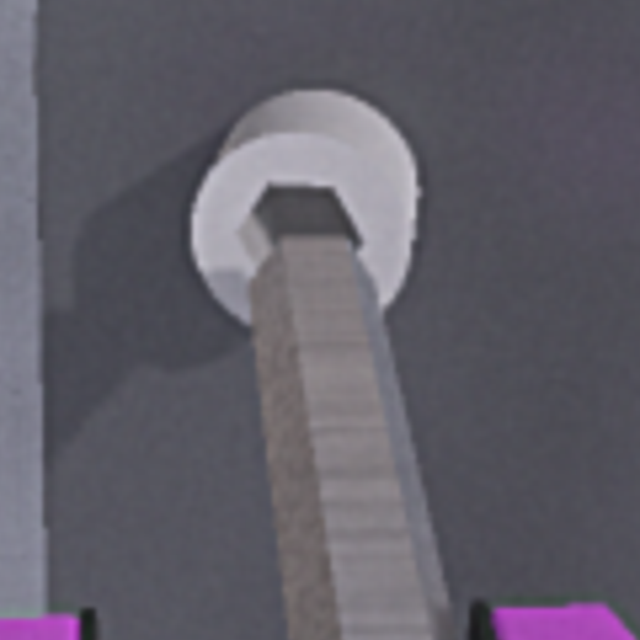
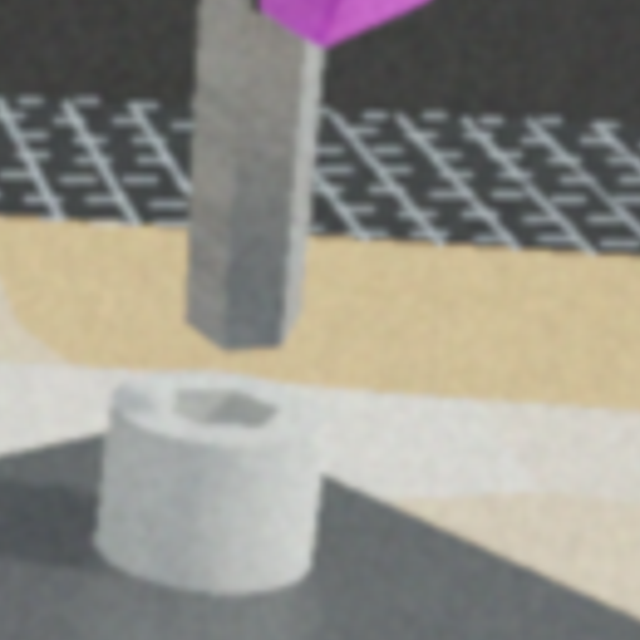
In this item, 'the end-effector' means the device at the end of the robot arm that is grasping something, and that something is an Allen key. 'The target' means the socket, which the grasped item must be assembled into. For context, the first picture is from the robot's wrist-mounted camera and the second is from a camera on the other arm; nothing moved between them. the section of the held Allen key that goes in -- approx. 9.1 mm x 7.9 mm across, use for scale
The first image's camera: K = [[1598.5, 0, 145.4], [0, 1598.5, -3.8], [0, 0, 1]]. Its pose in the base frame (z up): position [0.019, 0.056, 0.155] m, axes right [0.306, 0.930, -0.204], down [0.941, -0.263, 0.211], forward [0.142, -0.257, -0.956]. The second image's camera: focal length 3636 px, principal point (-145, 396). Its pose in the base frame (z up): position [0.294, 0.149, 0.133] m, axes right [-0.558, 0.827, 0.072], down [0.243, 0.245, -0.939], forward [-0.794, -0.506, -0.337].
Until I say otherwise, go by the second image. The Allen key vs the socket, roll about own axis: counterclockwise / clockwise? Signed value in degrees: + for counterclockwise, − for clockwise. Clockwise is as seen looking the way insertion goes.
-1
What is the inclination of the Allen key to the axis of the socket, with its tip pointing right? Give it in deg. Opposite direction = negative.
2
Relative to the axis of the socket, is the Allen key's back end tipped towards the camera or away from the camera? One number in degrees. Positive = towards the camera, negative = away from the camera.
20
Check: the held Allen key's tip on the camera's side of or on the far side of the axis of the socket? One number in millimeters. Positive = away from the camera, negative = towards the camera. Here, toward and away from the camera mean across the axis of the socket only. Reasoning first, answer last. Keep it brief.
The second image: tip at (241, 323), socket at (218, 407)
The first image: tip at (310, 277), socket at (299, 237)
Let g be the gap along the axis, d the offset away from the second image's camera, and s the offset to the right in the second image
s ≈ 1.0 mm
In the second image it looks 6.5 mm out along the axis: 0.94 g + 0.33 d = 6.5
In the first image it looks 1.5 mm across the axis (right is positive): -0.86 d + 0.5 s = 1.5
Solving: g = 7.3 mm, d = -1.2 mm
Final answer: -1.2
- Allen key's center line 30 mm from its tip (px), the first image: (370, 621)
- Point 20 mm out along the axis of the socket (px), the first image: (264, 349)
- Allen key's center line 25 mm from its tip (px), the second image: (260, 48)
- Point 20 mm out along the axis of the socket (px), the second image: (246, 157)
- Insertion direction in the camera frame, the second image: [-0.07, 0.94, 0.34]
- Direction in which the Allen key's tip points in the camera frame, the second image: [0.01, 0.77, 0.63]
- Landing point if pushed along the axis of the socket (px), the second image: (231, 414)
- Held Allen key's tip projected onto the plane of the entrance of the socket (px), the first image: (320, 240)
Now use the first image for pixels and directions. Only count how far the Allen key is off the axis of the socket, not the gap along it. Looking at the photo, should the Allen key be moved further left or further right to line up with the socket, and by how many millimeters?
Further left, 1.5 mm
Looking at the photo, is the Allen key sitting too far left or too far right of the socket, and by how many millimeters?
Too far right, 1.5 mm
